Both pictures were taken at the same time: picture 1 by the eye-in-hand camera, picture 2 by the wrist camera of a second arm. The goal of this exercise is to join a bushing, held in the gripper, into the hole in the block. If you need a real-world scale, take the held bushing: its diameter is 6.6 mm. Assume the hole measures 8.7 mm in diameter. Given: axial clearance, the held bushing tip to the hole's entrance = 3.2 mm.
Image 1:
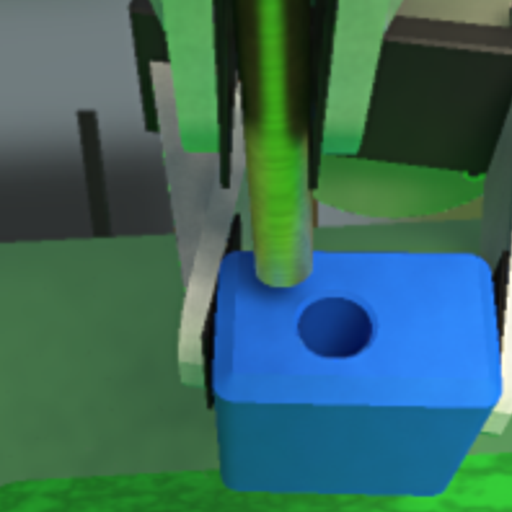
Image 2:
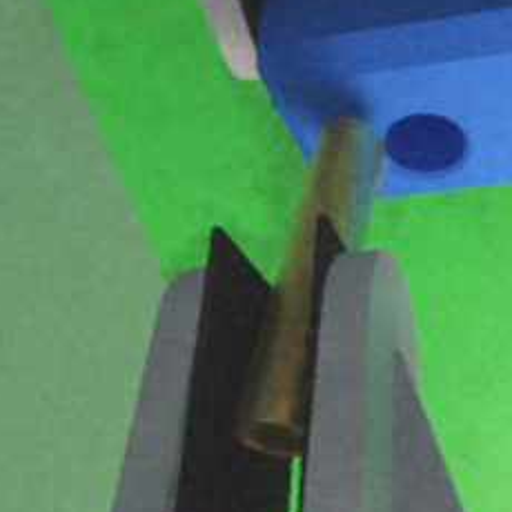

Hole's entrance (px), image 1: [335, 324]
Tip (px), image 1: [284, 267]
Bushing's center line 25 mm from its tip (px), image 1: [272, 27]
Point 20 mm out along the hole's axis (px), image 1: [360, 185]
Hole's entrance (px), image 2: [424, 149]
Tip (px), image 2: [351, 146]
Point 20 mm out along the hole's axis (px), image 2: [424, 322]
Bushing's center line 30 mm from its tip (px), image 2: [280, 425]
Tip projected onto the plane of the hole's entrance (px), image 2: [352, 119]
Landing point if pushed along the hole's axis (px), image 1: [282, 286]
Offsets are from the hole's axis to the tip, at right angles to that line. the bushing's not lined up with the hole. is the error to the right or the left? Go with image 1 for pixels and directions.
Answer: to the left
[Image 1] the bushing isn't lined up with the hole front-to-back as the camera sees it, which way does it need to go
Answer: forward, toward the camera
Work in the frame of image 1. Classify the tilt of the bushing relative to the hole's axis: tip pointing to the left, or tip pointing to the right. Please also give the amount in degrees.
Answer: Right, 6 deg
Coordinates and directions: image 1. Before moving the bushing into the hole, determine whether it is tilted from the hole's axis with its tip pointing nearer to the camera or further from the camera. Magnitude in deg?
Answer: Nearer, 9 deg
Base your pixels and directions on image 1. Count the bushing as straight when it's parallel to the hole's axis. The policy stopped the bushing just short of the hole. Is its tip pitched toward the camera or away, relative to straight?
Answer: Its tip is pitched toward the camera.
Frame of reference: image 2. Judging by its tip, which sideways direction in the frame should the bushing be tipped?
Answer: Left
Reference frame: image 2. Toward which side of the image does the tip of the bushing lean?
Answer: Right
